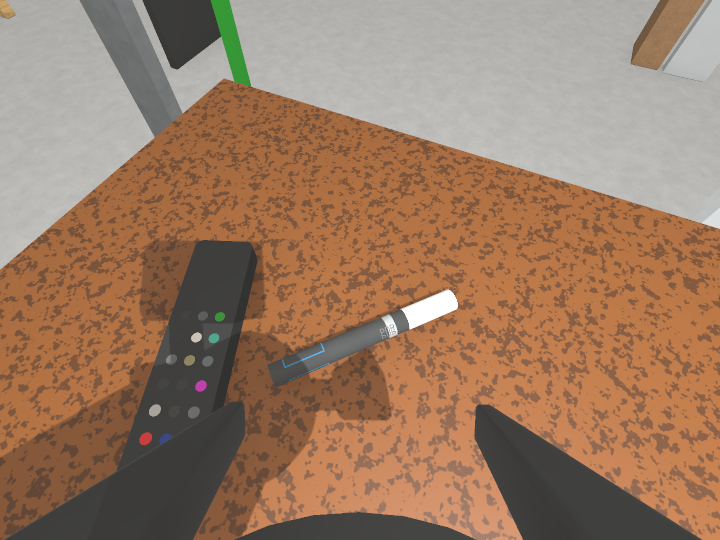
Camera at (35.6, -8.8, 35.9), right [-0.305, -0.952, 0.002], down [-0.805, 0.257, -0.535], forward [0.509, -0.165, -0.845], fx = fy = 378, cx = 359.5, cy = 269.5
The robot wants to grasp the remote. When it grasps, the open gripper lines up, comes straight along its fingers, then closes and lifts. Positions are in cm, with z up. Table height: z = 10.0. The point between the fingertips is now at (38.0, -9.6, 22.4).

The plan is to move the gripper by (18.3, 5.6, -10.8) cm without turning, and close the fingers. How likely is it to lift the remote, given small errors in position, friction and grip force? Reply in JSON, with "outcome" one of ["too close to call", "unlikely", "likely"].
{"outcome": "too close to call"}

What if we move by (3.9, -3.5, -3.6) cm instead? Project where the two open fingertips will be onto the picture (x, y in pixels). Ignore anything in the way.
(323, 329) and (483, 331)

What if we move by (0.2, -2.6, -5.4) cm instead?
(328, 420) and (494, 421)

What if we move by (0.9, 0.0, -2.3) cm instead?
(256, 407) and (449, 409)

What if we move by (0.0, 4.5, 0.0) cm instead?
(102, 464) and (346, 467)
